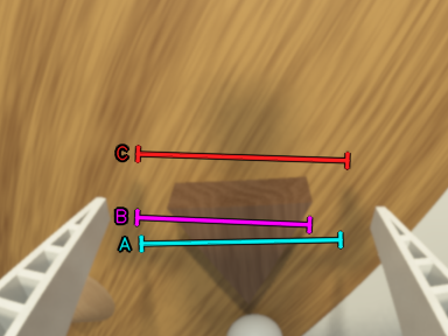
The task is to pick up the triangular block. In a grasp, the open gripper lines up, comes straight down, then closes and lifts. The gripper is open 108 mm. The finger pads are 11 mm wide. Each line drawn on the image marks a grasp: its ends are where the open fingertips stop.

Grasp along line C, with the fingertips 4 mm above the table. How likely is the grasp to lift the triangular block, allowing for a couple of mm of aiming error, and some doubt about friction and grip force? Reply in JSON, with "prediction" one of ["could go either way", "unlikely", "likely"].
{"prediction": "unlikely"}
